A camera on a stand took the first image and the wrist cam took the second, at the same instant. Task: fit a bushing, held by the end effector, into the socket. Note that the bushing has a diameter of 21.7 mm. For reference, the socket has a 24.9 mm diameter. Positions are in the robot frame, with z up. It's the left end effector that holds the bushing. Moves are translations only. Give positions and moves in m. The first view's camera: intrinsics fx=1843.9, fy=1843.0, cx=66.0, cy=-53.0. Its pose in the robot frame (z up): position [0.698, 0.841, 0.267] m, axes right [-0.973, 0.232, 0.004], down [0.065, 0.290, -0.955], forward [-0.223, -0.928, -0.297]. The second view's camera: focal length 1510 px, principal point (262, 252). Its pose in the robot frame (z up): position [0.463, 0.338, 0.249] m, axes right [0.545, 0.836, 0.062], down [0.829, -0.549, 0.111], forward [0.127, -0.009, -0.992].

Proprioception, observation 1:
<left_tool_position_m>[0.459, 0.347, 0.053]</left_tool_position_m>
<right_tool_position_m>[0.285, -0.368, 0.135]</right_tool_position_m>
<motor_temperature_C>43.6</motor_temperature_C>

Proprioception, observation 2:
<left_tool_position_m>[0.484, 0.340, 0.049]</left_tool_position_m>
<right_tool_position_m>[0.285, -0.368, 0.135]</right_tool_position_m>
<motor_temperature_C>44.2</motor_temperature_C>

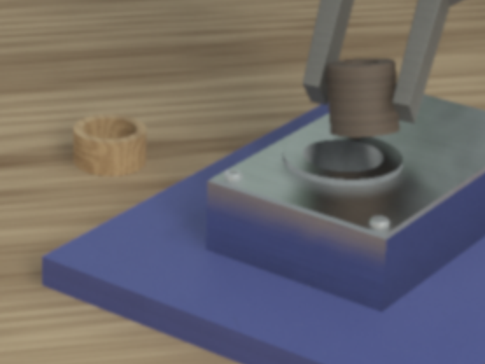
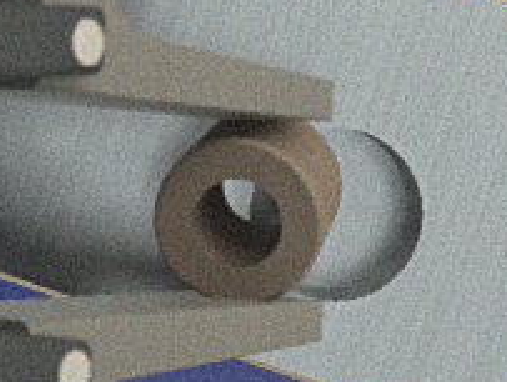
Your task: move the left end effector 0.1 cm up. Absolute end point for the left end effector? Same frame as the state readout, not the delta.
[0.484, 0.340, 0.050]
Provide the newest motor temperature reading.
44.2 C
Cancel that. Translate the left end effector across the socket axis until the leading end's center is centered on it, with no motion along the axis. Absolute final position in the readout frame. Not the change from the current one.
[0.494, 0.346, 0.049]
